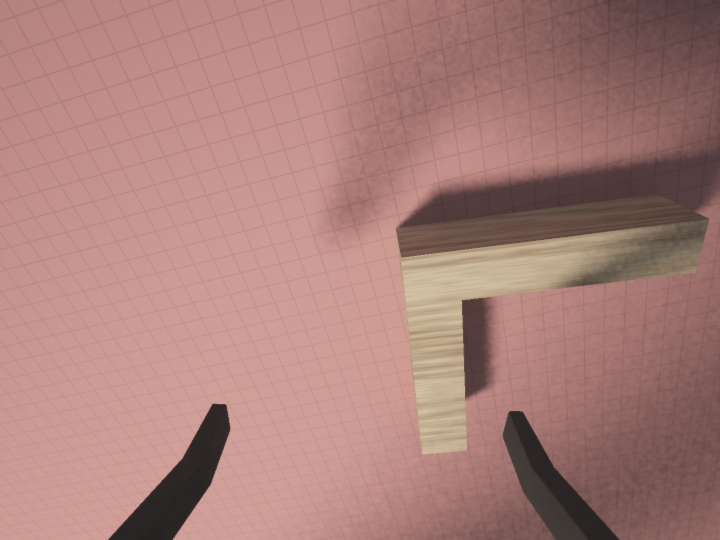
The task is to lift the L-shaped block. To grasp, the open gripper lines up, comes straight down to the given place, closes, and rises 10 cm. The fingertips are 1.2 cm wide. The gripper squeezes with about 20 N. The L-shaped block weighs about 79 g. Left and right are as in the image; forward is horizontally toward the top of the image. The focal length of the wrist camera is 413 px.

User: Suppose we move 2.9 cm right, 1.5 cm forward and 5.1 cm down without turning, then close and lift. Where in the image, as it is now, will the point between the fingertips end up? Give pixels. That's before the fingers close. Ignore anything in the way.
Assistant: (432, 302)

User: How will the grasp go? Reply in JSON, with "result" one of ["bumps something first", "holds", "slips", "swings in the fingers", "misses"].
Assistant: {"result": "holds"}
